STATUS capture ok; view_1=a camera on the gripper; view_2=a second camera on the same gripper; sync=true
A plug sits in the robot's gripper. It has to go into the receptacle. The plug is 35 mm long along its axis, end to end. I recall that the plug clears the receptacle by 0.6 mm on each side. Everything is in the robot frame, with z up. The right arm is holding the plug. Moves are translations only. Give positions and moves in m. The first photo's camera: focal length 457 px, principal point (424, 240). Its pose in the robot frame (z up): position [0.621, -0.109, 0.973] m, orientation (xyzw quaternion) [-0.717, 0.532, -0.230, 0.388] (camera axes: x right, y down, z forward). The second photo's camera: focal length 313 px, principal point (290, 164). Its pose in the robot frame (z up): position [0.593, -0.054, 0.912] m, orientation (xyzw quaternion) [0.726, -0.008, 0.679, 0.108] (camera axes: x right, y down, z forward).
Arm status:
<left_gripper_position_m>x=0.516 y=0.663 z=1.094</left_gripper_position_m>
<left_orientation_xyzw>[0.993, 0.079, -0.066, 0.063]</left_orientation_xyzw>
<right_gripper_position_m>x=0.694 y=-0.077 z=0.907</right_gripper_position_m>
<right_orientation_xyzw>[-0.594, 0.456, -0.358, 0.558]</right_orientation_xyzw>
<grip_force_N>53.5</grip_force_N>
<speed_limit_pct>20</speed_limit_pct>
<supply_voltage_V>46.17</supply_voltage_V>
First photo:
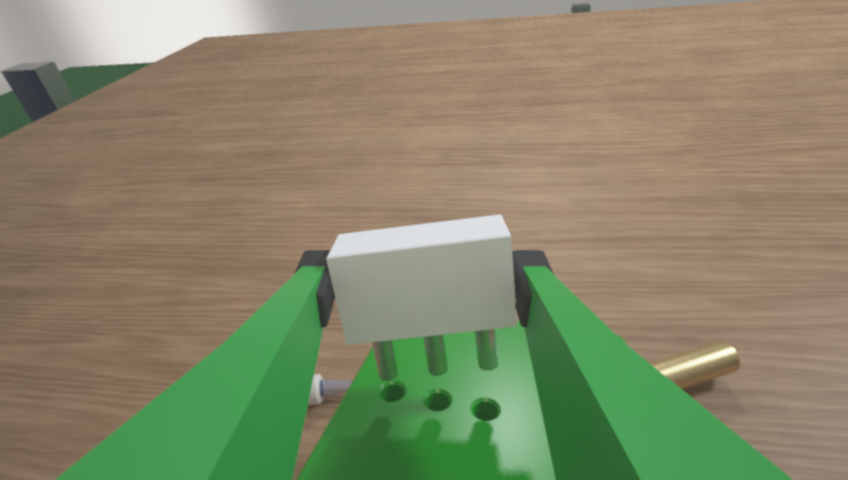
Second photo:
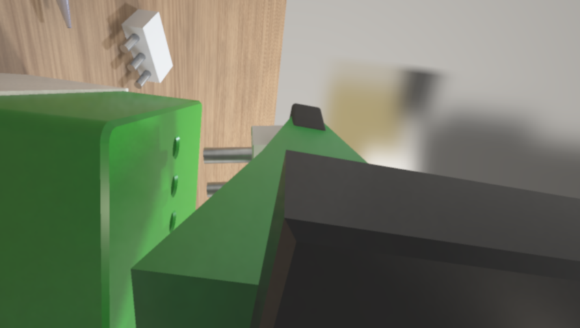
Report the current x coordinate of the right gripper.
0.694 m
